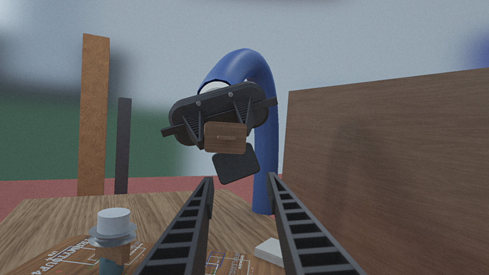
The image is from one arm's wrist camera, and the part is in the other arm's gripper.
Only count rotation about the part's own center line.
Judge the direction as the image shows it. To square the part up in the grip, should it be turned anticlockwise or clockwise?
anticlockwise
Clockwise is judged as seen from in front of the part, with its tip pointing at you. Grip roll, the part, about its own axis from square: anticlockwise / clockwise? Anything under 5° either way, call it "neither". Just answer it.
clockwise
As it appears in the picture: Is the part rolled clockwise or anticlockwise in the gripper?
clockwise
